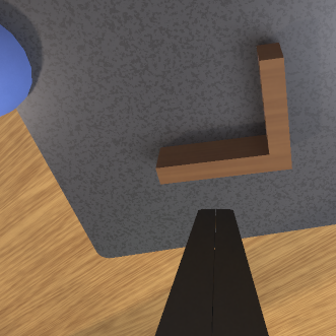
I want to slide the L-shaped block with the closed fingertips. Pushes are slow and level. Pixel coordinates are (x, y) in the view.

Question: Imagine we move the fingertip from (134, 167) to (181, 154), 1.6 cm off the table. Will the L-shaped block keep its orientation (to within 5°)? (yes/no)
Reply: yes
